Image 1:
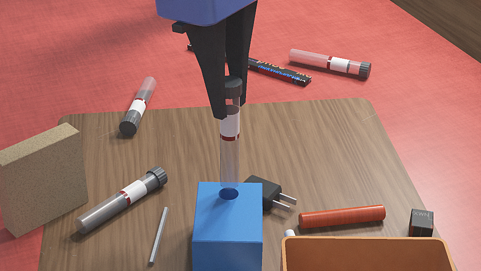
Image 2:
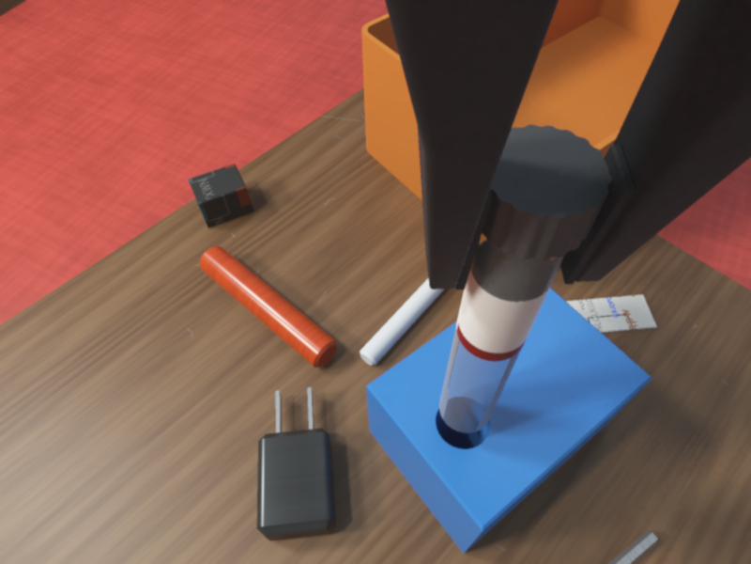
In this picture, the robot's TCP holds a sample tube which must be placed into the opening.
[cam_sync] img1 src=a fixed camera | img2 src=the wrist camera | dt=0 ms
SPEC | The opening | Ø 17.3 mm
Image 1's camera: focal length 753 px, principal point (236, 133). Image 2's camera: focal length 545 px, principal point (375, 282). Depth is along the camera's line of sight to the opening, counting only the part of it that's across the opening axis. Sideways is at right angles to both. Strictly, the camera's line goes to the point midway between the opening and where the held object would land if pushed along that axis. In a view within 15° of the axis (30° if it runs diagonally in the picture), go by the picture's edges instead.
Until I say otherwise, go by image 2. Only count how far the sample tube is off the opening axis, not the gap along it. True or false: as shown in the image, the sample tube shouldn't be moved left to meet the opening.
True
